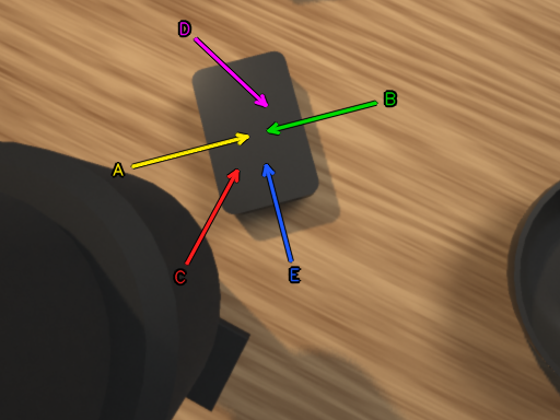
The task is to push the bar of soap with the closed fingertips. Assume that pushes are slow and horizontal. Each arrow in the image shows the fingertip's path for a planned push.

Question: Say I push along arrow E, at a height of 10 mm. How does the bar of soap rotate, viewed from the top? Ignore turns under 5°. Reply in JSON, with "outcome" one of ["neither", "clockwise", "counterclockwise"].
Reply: {"outcome": "neither"}
